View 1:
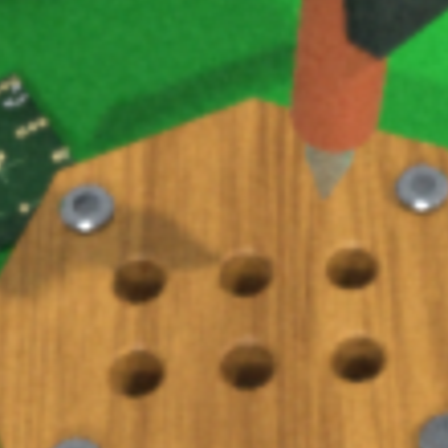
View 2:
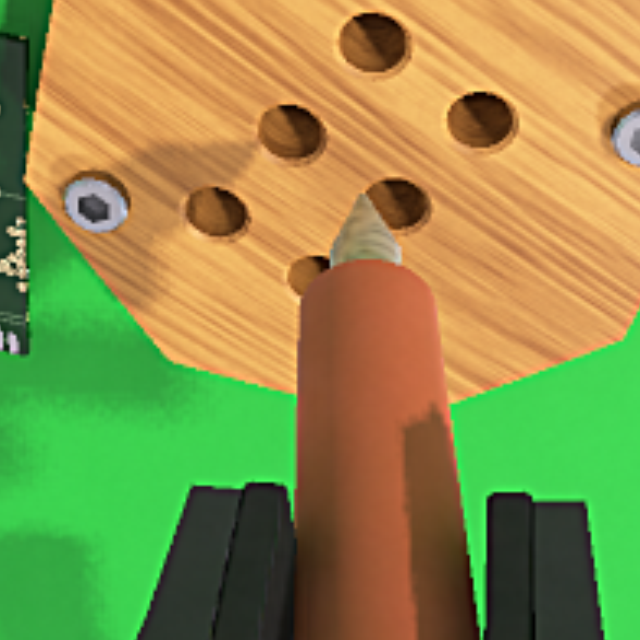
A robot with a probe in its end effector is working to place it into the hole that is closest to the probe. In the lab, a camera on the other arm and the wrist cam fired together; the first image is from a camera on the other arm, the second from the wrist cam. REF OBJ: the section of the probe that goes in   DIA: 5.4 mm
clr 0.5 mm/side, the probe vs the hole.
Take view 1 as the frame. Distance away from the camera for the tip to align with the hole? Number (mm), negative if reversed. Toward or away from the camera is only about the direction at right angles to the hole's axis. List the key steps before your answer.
View 1: tip at (323, 196), hole at (351, 265)
View 2: tip at (362, 197), hole at (372, 46)
Let g be the gap along the axis, d the offset away from view 1's camera, and s the offset to the right in view 1
s ≈ -3.0 mm
In view 1 it looks 8.0 mm out along the axis: 0.58 g + 0.82 d + 0.01 s = 8.0
In view 2 it looks 12.4 mm out along the axis: 0.49 g - 0.48 d - 0.73 s = 12.4
Solving: g = 18.0 mm, d = -2.9 mm
Final answer: 2.9

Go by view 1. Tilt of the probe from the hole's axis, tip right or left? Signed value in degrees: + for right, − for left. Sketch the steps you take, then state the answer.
Tip at (323, 196)
20 mm back along its center line: (337, 90)
If it were straight, that would be at (319, 85)
The difference has a component of 17.9 px right
At about 9.15 px/mm, that's 17.9 / 9.15 = 2.0 mm
Its tail end leans asin(2.0 / 20) = 6° that way, so its tip points left
Final answer: -6

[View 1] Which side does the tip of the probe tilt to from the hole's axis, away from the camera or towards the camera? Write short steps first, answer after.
If it were straight, the probe would be seen about 37° from end-on
It's seen about 36° from end-on
Its tail end leans 37 - 36 = 1° towards the camera, so its tip points away from the camera
Final answer: away

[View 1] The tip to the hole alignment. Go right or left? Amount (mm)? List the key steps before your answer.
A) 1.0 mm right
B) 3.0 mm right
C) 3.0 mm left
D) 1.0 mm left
Tip at (323, 196), hole at (351, 265)
Gap along the axis ≈ 18.1 mm
Pushed straight in, it lands at (327, 286)
Its miss has a component of 24.3 px left
Scale that way ≈ 8.1 px/mm
Offset = 24.3 / 8.1 = 3.0 mm
Final answer: B

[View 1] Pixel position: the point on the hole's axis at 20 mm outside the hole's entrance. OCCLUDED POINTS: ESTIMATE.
(348, 165)

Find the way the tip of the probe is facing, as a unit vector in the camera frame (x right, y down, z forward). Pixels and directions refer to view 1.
[-0.11, 0.68, 0.73]

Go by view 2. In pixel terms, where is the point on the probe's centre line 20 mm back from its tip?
(370, 356)

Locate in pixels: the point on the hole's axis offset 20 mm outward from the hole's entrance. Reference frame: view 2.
(355, 168)

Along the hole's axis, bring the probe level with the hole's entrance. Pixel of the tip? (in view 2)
(376, 85)
